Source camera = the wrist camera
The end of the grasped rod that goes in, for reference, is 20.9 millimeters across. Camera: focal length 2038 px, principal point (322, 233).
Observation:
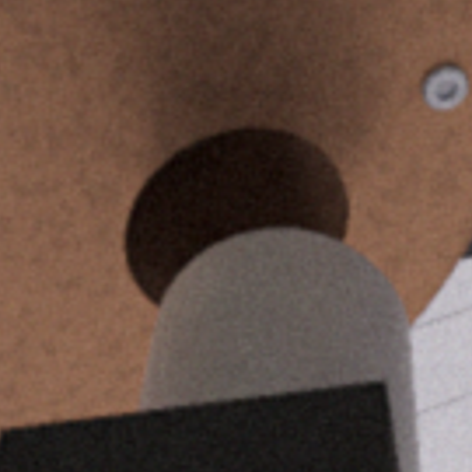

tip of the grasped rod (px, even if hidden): (283, 338)
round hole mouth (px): (238, 229)
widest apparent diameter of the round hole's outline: 233 px
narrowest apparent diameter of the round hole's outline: 188 px
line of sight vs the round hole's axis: 35.6 degrees
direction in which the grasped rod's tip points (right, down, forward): [0.01, -0.38, 0.93]
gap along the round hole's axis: 0.0216 m
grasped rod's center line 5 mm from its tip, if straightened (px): (300, 373)
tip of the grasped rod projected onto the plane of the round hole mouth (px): (218, 202)
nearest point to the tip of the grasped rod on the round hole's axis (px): (304, 366)
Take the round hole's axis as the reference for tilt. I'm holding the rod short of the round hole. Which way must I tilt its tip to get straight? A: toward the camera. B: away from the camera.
A
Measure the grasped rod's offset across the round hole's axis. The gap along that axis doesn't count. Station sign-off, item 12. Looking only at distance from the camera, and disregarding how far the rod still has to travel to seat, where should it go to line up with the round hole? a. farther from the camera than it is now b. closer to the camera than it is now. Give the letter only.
a
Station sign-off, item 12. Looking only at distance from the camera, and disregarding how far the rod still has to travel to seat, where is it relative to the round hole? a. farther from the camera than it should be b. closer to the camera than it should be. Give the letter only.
b
